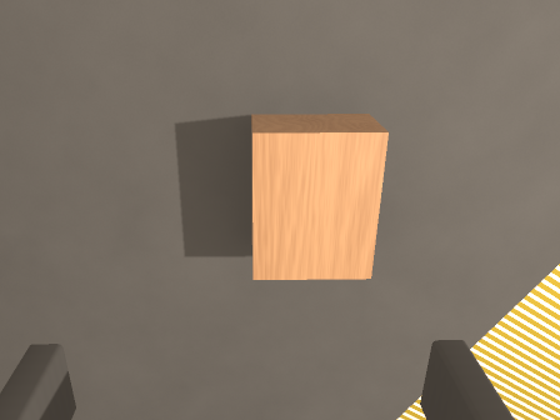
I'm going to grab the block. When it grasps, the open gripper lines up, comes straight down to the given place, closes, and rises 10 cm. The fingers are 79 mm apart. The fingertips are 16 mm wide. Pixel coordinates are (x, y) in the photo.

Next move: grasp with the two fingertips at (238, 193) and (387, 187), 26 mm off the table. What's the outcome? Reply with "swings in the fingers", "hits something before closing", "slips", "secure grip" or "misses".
secure grip
